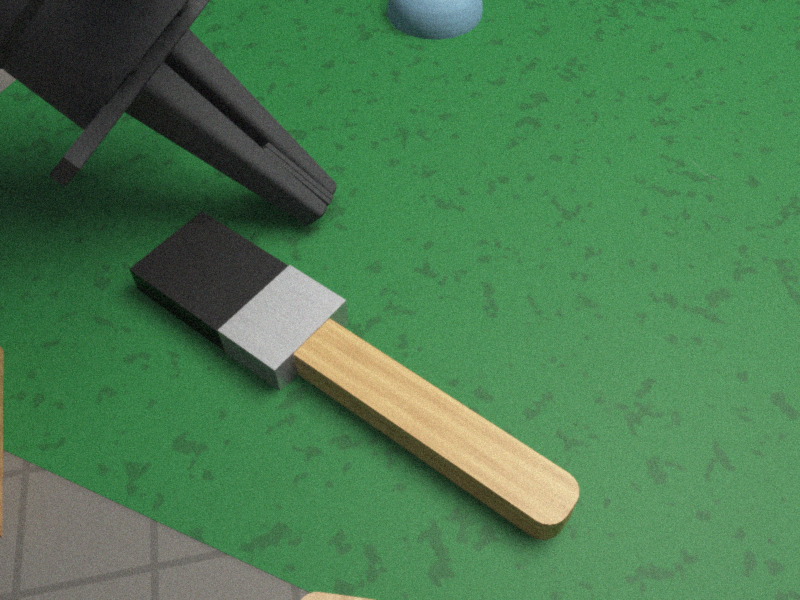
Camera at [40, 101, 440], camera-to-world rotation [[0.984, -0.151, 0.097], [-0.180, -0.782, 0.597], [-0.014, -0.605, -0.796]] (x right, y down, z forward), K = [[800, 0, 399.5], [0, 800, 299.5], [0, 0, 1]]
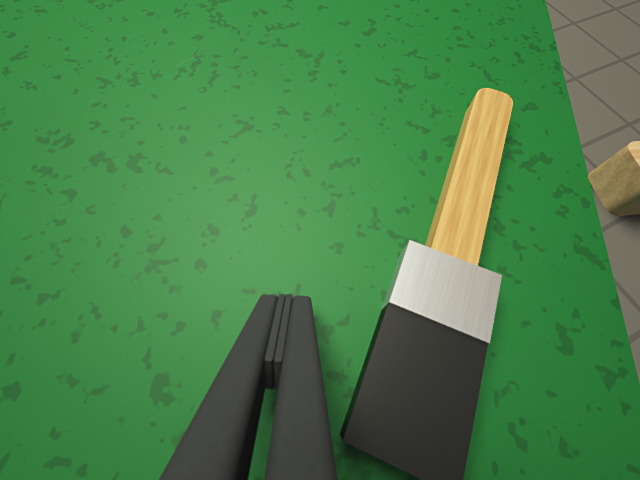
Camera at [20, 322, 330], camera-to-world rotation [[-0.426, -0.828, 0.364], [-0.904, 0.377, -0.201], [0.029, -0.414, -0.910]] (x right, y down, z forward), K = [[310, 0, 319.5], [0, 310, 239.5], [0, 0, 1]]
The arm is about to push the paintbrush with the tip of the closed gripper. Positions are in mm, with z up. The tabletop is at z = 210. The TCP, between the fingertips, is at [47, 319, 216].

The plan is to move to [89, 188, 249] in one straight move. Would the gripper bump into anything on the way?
No.

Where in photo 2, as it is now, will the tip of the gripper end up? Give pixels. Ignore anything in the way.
[538, 58]

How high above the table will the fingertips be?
39 mm

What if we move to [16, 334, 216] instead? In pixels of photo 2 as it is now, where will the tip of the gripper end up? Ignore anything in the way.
[279, 411]
